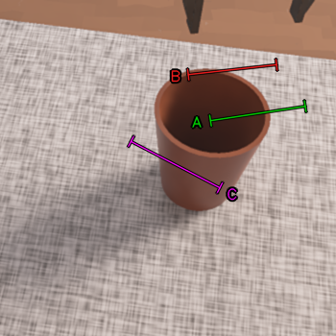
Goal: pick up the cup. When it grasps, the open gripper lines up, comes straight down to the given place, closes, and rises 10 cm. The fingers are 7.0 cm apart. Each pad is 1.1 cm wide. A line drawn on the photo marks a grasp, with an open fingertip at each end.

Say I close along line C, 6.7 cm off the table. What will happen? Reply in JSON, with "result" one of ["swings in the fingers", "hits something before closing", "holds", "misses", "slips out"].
{"result": "slips out"}
